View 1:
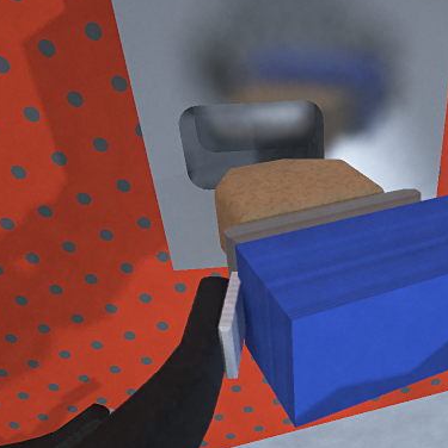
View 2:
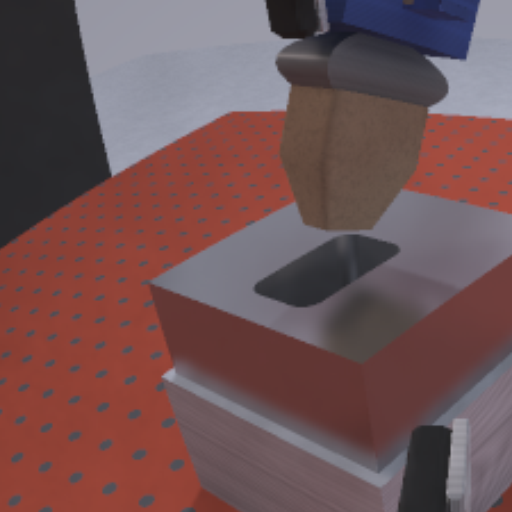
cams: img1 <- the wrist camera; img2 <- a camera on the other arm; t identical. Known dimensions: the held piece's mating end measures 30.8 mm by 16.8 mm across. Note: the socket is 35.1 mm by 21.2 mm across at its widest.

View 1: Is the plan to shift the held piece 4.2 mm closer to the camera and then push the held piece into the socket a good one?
Not yet. Tilt the held piece's rear end 22° left, pivoting on its tip. Then make that move, and push it straight in.
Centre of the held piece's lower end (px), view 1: [259, 180]
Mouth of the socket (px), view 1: [254, 146]
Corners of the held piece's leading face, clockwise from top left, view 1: [226, 169], [288, 158], [289, 191], [230, 203]
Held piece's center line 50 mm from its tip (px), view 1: [366, 286]
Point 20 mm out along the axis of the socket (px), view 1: [253, 178]
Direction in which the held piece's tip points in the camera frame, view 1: [-0.45, -0.55, 0.70]
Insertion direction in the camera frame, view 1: [-0.08, -0.61, 0.79]
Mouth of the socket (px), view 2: [328, 267]
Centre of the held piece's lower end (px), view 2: [338, 226]
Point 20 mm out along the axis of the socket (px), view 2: [317, 189]
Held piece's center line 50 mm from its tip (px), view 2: [380, 12]
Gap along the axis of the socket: 11.2 mm
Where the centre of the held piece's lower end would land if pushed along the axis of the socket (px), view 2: [343, 269]
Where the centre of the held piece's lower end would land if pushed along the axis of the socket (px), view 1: [259, 163]
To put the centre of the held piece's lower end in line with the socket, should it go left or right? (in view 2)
Left
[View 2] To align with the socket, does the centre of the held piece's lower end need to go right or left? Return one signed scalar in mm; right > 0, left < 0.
-3.6
